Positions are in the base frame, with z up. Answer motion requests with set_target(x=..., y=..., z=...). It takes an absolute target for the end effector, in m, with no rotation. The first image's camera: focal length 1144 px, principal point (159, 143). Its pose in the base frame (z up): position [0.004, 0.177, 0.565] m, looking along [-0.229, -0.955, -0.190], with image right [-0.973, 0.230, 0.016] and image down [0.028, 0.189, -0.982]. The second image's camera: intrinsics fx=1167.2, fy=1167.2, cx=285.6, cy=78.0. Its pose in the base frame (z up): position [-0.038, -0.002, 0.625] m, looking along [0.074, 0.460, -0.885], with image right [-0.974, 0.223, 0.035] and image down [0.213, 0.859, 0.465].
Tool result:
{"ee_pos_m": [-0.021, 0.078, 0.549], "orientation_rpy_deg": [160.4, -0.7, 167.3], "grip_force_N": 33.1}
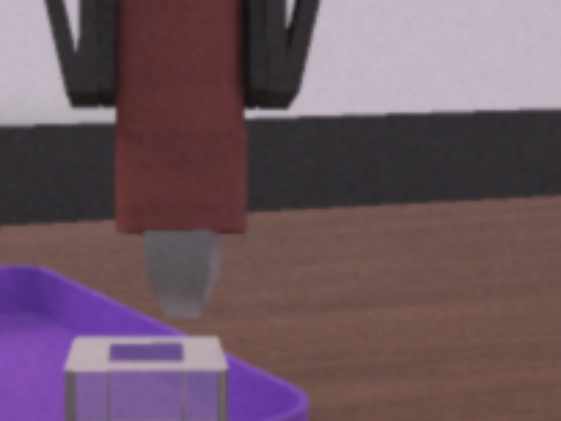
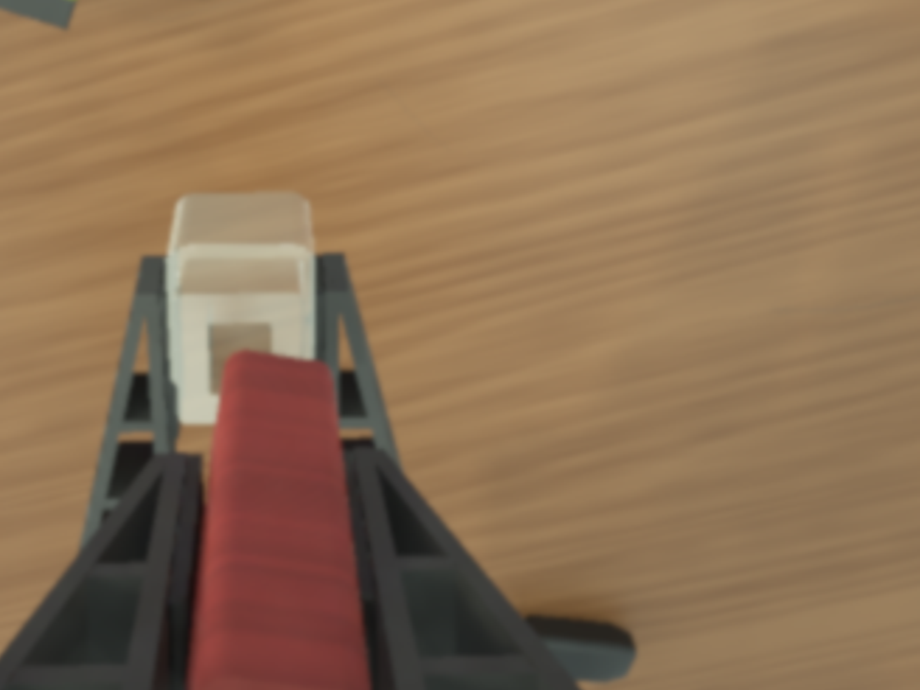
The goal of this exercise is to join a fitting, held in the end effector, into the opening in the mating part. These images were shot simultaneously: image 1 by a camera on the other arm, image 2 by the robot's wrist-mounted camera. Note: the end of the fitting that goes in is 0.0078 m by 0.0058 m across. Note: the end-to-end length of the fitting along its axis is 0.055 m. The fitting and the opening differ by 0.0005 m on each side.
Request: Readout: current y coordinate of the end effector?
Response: 0.078 m
